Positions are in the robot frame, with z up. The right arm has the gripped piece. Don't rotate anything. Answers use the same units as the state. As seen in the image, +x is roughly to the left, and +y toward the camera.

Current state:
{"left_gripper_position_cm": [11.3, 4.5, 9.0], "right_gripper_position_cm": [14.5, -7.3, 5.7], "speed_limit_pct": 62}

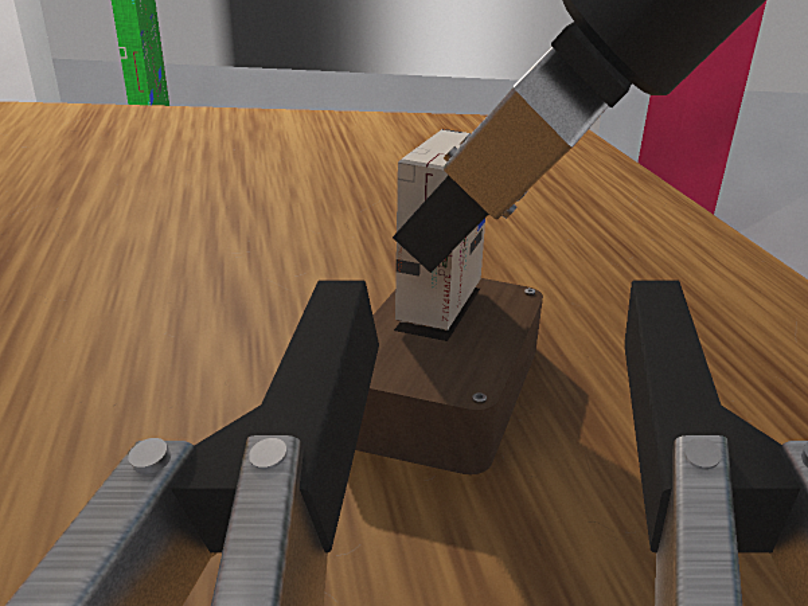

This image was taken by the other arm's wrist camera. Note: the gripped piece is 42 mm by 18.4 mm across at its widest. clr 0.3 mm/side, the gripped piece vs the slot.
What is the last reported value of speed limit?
62%

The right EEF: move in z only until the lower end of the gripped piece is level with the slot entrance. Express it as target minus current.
[0.0, 0.0, -0.3]

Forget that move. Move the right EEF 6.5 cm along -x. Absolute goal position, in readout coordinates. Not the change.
[8.0, -7.3, 5.7]
